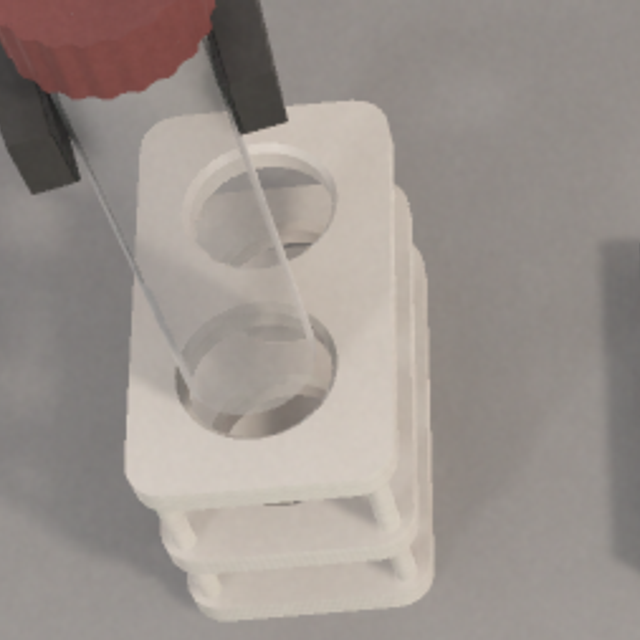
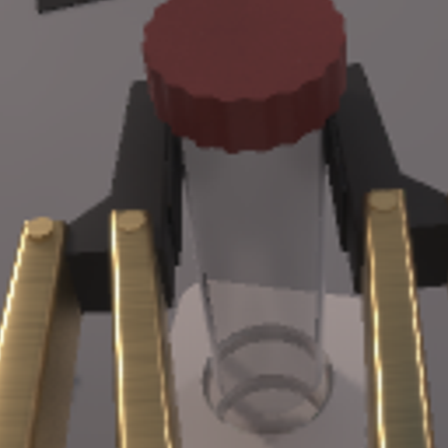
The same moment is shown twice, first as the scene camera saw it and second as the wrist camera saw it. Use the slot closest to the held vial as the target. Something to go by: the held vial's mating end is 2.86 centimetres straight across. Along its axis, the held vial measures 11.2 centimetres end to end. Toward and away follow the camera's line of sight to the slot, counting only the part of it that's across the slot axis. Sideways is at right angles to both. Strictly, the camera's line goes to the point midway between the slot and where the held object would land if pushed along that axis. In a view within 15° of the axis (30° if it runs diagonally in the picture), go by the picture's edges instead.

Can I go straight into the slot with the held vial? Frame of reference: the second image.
Yes. It's lined up and straight, so push it straight in.
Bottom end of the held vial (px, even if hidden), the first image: (250, 360)
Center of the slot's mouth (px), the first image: (256, 369)
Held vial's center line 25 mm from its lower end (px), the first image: (221, 288)
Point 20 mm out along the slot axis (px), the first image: (233, 313)
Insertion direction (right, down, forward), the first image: [0.06, 0.41, 0.91]
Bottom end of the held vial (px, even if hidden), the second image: (268, 368)
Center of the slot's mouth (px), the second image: (267, 378)
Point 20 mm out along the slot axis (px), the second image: (264, 338)
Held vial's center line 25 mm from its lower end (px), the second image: (264, 315)
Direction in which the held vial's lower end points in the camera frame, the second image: [0.07, 0.72, 0.69]
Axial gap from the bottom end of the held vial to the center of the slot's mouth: 4 mm
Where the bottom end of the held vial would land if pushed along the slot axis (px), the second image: (269, 377)
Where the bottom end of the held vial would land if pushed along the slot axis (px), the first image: (255, 371)
